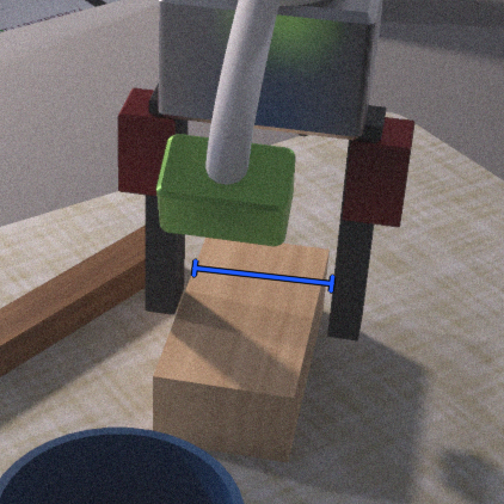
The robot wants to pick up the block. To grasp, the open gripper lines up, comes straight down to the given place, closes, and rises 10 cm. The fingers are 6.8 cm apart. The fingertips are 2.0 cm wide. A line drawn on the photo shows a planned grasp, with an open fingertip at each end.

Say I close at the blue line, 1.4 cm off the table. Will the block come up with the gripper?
Yes
